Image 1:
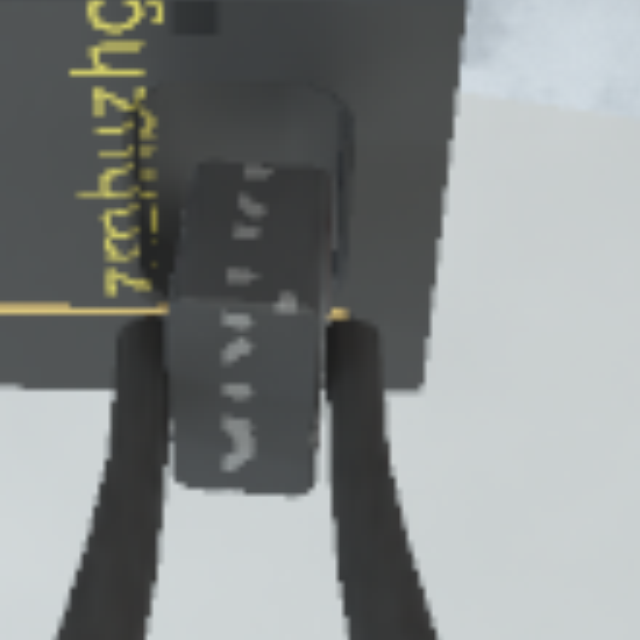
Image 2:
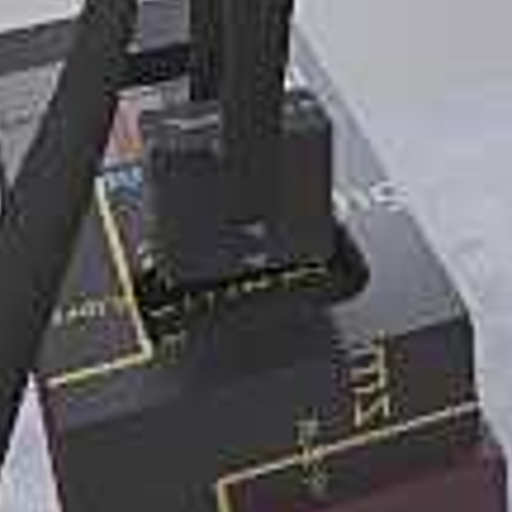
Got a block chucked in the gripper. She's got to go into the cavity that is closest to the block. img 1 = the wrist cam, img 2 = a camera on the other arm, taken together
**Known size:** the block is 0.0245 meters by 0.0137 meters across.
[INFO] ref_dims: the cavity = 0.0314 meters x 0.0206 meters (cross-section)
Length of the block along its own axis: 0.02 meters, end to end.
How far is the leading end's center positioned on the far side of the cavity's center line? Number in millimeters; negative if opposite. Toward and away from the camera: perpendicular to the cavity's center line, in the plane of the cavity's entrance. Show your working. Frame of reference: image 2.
Image 2: leading end at (241, 248), cavity at (246, 277)
Image 1: leading end at (262, 259), cavity at (238, 205)
Let g be the gap along the axis, d the offset away from image 2's camera, and s the offset to the right in image 2
s ≈ -0.1 mm
In image 2 it looks 4.0 mm out along the axis: 0.8 g + 0.6 d = 4.0
In image 1 it looks 2.5 mm across the axis (right is positive): -0.99 d + 0.13 s = 2.5
Solving: g = 6.9 mm, d = -2.5 mm
Final answer: -2.5
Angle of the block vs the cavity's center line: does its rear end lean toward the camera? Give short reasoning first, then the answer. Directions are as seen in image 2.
Leading end at (241, 248)
10 mm back along its center line: (237, 184)
If it were straight, that would be at (231, 189)
The difference has a component of 4.2 px away from the camera
At about 4.1 px/mm, that's 4.2 / 4.1 = 1.0 mm
Its rear end leans asin(1.0 / 10) = 6° that way, so its leading end points toward the camera
Final answer: no
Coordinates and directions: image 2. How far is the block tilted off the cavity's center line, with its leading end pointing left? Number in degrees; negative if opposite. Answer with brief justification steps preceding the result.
Leading end at (241, 248)
10 mm back along its center line: (237, 184)
If it were straight, that would be at (231, 189)
The difference has a component of 7.0 px right
At about 7.42 px/mm, that's 7.0 / 7.42 = 0.9 mm
Its rear end leans asin(0.9 / 10) = 5° that way, so its leading end points left
Final answer: +5
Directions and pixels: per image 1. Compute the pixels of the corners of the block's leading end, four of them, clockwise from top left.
(196, 160), (331, 169), (324, 351), (199, 342)
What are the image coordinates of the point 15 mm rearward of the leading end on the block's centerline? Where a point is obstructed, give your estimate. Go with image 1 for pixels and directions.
(248, 366)
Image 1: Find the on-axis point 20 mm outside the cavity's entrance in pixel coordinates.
(235, 359)
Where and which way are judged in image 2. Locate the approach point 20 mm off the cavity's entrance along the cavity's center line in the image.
(228, 159)
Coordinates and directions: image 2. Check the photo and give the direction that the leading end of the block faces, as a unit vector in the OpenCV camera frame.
[-0.01, 0.92, 0.38]
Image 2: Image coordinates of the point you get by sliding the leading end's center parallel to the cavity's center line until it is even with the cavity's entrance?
(247, 288)
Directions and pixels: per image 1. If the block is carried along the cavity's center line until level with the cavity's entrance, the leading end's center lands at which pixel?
(263, 209)
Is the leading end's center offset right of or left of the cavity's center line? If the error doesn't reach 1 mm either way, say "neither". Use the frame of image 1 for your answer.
right
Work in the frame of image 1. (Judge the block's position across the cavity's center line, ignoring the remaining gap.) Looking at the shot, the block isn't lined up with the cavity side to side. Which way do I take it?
Left
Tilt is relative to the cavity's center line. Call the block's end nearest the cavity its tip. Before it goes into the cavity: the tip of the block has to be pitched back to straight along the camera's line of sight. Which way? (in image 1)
Toward the lens
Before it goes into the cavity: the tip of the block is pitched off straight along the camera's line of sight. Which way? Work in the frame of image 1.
Away from the lens
